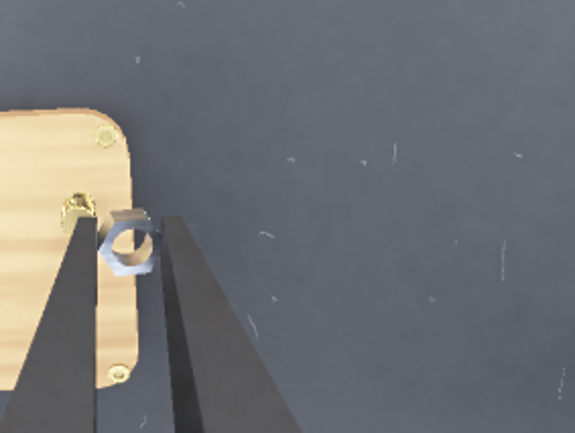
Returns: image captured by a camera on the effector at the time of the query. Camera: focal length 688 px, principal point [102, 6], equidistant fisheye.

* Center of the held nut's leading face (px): [126, 235]
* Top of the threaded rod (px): [78, 223]
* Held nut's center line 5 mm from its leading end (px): [130, 244]
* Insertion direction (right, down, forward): [0.00, -0.01, 1.00]
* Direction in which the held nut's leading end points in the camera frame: [-0.16, -0.07, 0.98]
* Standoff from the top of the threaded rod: 6 mm
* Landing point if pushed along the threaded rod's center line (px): [125, 227]
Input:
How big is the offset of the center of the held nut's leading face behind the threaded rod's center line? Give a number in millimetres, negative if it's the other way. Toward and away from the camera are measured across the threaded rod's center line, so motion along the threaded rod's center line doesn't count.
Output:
1
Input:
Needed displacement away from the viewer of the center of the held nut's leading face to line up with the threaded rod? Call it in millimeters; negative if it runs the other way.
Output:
-1
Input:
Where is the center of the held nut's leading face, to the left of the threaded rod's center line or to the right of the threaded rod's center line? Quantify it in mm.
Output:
Right, 11 mm
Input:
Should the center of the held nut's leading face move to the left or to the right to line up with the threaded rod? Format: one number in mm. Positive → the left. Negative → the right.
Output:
11
